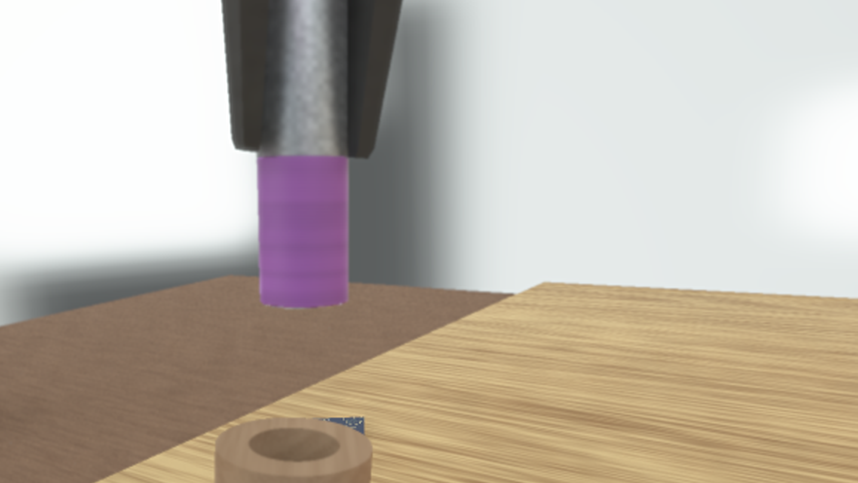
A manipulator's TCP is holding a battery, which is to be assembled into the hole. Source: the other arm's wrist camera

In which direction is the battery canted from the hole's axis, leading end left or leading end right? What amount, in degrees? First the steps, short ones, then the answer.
Leading end at (304, 302)
30 mm back along its center line: (301, 109)
If it were straight, that would be at (312, 109)
The difference has a component of 10.8 px left
At about 6.52 px/mm, that's 10.8 / 6.52 = 1.7 mm
Its rear end leans asin(1.7 / 30) = 3° that way, so its leading end points right
So: Right, 3°
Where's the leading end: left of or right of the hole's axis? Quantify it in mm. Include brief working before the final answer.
Leading end at (304, 302), hole at (294, 443)
Gap along the axis ≈ 23.8 mm
Pushed straight in, it lands at (299, 439)
Its miss has a component of 4.5 px right
Scale that way ≈ 5.92 px/mm
Offset = 4.5 / 5.92 = 0.8 mm
So: Right, 0.8 mm
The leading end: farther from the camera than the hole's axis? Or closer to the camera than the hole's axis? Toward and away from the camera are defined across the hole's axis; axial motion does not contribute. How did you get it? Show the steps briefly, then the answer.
Leading end at (304, 302), hole at (294, 443)
Gap along the axis ≈ 23.8 mm
Pushed straight in, it lands at (299, 439)
Its miss has a component of 4.1 px farther from the camera
Scale that way ≈ 2.18 px/mm
Offset = 4.1 / 2.18 = 1.9 mm
So: Farther
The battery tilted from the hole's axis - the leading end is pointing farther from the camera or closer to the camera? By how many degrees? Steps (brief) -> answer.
If it were straight, the battery would be seen about 80° from end-on
It's seen about 82° from end-on
Its rear end leans 82 - 80 = 2° farther from the camera, so its leading end points closer to the camera
So: Closer, 2°
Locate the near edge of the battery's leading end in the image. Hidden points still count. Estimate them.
(304, 309)
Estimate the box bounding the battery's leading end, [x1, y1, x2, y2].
[260, 296, 348, 309]
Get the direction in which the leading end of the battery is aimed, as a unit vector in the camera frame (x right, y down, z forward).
[0.01, 0.98, 0.20]
